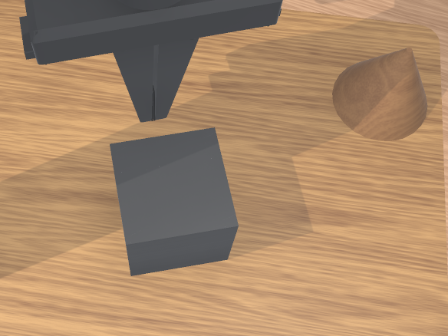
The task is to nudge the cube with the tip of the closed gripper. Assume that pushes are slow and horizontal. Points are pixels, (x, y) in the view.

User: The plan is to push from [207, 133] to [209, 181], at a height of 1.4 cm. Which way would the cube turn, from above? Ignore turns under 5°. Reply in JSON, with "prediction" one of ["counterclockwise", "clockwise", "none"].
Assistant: {"prediction": "clockwise"}
